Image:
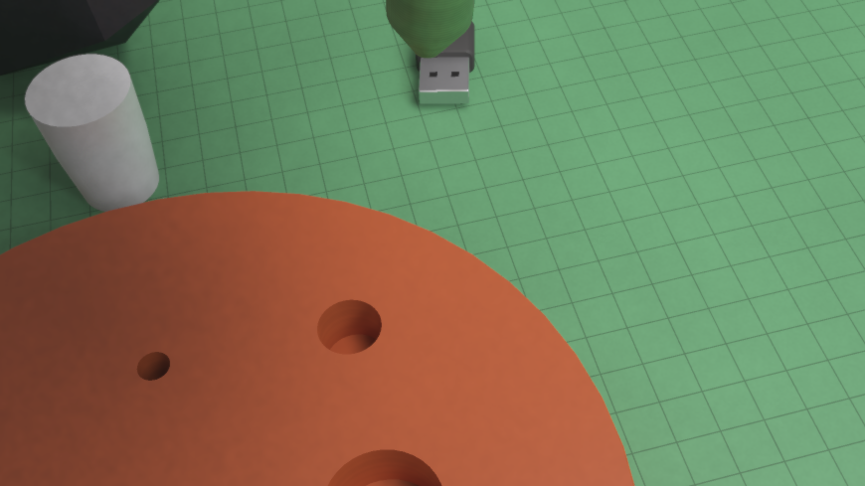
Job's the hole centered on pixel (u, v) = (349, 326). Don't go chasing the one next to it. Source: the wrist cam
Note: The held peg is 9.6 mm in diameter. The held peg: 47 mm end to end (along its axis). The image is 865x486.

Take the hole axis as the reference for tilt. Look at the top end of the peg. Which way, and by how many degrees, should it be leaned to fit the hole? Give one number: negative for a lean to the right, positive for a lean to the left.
+4.8°

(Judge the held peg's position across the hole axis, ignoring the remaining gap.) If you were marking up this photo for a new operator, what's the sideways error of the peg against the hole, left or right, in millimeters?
Right, 16.6 mm

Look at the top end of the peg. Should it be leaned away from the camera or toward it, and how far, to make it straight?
Away from the camera, 7.8 degrees

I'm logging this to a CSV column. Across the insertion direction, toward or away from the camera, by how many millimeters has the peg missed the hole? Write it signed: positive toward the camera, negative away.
14.1

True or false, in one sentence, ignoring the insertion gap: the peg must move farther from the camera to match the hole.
True, it must move farther from the camera.

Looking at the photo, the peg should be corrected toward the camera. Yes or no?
No
